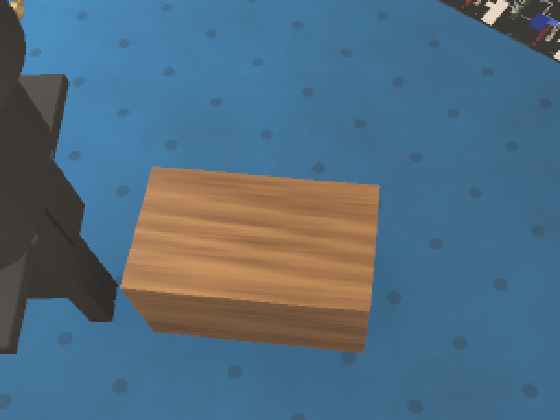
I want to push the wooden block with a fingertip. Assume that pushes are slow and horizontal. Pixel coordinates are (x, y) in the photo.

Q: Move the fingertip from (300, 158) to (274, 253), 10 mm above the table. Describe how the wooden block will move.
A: It slides along with almost no turn.
